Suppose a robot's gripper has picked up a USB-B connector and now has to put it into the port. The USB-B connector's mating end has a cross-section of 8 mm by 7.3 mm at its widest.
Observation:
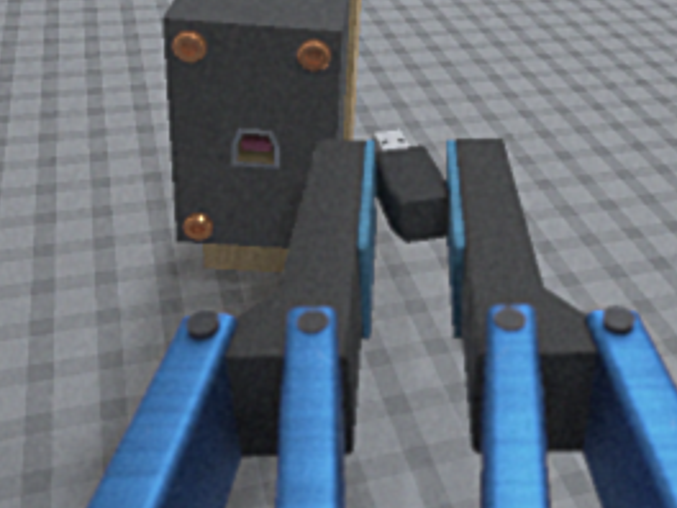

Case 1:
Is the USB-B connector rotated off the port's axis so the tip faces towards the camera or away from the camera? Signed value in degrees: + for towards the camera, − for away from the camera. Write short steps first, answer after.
Tip at (387, 146)
30 mm back along its center line: (421, 211)
If it were straight, that would be at (384, 230)
The difference has a component of 21.1 px towards the camera
At about 4.45 px/mm, that's 21.1 / 4.45 = 4.7 mm
Its tail end leans asin(4.7 / 30) = 9° that way, so its tip points away from the camera
Answer: -9
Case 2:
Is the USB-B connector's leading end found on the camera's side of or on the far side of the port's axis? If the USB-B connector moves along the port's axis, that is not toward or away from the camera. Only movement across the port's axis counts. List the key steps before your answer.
Tip at (387, 146), port at (255, 148)
Gap along the axis ≈ 3.7 mm
Pushed straight in, it lands at (387, 137)
Its miss has a component of 31.4 px towards the camera
Scale that way ≈ 3.9 px/mm
Offset = 31.4 / 3.9 = 8.1 mm
Answer: Camera's side
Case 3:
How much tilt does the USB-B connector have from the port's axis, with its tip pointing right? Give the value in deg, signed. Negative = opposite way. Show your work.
Tip at (387, 146)
30 mm back along its center line: (421, 211)
If it were straight, that would be at (384, 230)
The difference has a component of 32.7 px right
At about 5.38 px/mm, that's 32.7 / 5.38 = 6.1 mm
Its tail end leans asin(6.1 / 30) = 12° that way, so its tip points left
Answer: -12
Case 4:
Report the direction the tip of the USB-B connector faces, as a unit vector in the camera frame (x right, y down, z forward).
[-0.25, -0.37, 0.90]
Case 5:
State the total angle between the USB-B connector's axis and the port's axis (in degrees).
15°
